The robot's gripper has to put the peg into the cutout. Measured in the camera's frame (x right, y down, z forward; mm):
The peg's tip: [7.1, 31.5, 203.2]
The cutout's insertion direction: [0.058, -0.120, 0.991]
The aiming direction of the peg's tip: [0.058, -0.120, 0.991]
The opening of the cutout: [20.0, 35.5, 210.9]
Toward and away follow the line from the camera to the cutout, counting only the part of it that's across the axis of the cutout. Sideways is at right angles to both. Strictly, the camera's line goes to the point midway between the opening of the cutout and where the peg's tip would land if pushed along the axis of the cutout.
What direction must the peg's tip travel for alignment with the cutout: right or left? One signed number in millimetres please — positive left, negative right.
-12.3
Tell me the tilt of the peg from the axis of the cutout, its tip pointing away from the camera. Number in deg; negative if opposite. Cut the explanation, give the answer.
0
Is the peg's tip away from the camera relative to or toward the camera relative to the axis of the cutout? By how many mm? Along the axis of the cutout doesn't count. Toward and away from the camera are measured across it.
5.3 mm toward
